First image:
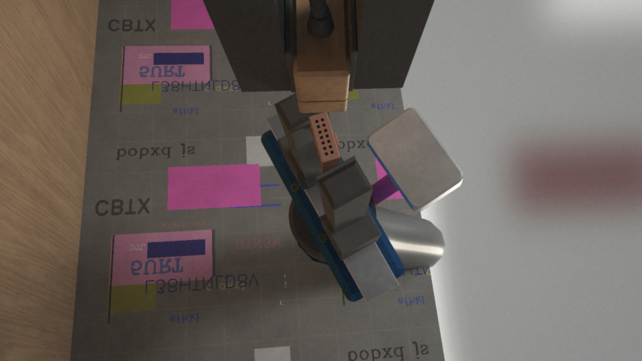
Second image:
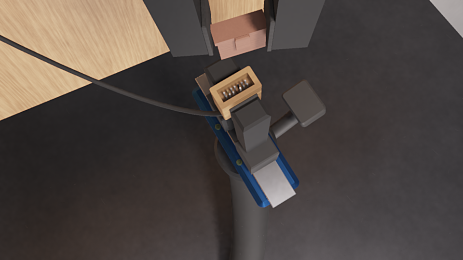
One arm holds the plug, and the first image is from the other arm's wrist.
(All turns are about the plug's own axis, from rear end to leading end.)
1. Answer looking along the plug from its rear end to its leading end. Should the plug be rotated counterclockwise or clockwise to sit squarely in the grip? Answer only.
Clockwise
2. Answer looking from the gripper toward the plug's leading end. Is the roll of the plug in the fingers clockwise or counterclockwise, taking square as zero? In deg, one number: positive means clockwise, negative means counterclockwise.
-13
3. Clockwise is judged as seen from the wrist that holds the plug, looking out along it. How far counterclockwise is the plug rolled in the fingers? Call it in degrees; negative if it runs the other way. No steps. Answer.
+13
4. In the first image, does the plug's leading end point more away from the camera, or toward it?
Toward
